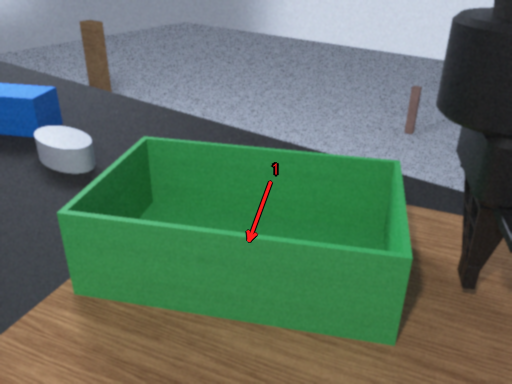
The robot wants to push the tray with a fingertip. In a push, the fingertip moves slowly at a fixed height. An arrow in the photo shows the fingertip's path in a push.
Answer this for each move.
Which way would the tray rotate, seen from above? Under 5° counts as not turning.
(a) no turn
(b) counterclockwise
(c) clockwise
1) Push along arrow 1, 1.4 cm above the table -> a
